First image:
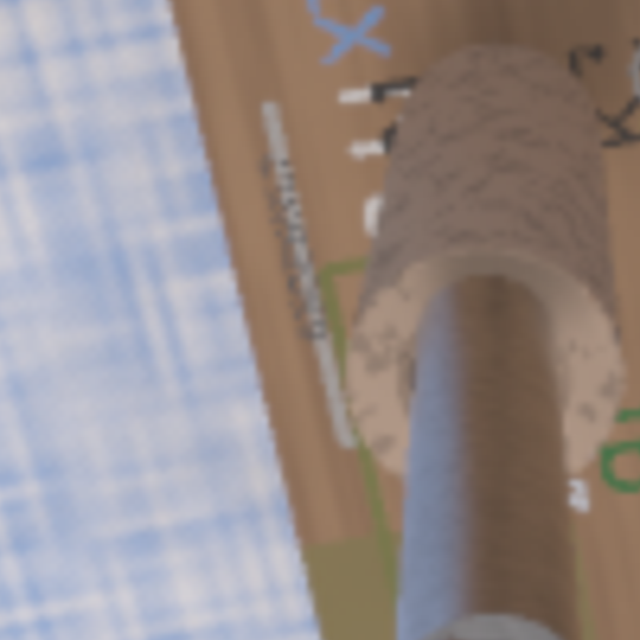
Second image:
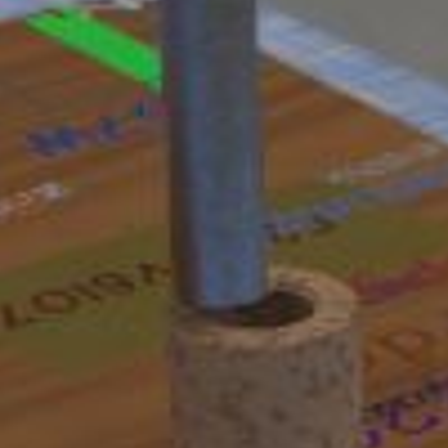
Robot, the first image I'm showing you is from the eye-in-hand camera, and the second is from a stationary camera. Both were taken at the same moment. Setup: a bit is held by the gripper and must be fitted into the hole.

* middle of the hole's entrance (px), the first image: (484, 380)
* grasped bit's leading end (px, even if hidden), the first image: (485, 334)
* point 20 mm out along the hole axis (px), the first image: (478, 483)
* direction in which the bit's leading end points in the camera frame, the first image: [-0.08, -0.34, 0.94]
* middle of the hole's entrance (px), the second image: (260, 304)
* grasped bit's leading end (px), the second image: (221, 297)
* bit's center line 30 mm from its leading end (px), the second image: (209, 56)
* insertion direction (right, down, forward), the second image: [-0.05, 0.90, 0.44]
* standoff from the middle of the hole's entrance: 1.9 mm
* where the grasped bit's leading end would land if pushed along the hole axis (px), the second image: (222, 312)
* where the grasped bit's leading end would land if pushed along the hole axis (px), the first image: (486, 326)

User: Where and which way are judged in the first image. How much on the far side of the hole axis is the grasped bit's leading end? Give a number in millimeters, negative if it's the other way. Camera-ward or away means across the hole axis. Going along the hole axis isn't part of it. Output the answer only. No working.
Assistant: -4.6

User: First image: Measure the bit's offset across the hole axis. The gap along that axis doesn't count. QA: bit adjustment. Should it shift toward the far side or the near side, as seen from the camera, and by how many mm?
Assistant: Far side, 4.6 mm

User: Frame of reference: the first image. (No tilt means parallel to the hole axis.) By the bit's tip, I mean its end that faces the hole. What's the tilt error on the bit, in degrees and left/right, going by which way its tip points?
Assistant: 2° left

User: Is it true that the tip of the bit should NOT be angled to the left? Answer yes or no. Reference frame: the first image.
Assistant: yes

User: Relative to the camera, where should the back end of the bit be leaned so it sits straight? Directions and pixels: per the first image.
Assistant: Toward the camera

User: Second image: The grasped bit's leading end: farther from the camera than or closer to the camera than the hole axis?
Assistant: closer

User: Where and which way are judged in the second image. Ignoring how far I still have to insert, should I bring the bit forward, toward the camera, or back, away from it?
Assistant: I should bring it back.
